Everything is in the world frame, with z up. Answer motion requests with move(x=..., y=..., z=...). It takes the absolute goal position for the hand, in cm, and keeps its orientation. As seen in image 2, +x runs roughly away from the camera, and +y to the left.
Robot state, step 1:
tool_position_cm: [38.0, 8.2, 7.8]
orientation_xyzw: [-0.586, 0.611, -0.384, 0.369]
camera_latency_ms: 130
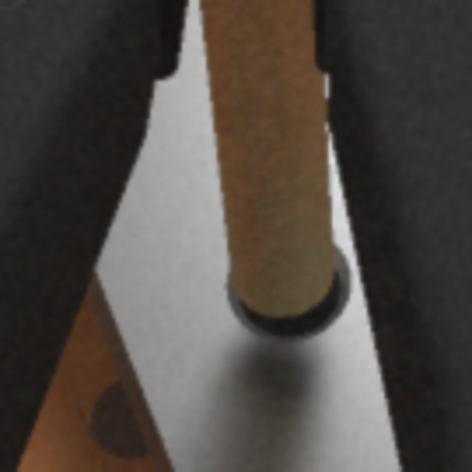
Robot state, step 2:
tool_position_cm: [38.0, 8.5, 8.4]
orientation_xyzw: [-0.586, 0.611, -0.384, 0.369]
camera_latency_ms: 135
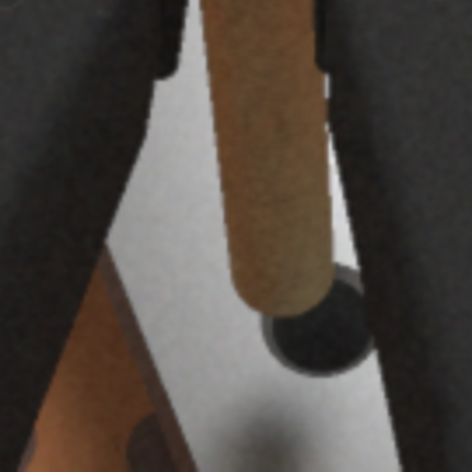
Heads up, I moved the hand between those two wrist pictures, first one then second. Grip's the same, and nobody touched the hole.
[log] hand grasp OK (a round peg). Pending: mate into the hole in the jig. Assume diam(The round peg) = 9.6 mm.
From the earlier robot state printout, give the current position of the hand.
[38.0, 8.5, 8.4]
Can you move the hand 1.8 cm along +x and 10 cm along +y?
move(x=39.8, y=18.5, z=8.4)
